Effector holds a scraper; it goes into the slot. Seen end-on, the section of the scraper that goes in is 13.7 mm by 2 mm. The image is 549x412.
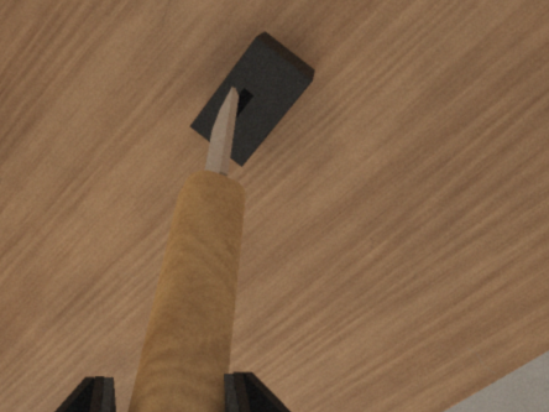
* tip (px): (227, 99)
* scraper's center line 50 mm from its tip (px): (209, 210)
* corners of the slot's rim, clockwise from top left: (244, 87), (254, 95), (227, 130), (217, 122)
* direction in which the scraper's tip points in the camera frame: [0.16, -0.65, 0.75]
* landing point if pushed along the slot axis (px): (247, 78)
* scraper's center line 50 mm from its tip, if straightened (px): (190, 138)
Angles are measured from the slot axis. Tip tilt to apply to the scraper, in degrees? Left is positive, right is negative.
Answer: -5°
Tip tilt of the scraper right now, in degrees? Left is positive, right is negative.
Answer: +5°
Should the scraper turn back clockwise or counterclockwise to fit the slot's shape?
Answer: clockwise
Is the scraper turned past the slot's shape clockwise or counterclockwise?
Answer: counterclockwise
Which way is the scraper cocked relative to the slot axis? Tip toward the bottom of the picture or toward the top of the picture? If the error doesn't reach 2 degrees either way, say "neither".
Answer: up
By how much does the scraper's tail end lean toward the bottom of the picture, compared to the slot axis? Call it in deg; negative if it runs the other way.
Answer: +20
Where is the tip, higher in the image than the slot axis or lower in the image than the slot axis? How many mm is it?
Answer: higher, 11.5 mm
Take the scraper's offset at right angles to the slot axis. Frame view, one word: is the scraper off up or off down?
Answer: up
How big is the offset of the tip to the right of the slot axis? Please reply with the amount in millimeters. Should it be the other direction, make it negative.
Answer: +3.9
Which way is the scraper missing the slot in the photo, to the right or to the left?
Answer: It's missing it to the right.
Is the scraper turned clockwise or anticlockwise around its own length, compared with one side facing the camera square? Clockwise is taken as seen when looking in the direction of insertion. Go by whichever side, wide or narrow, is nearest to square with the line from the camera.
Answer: clockwise
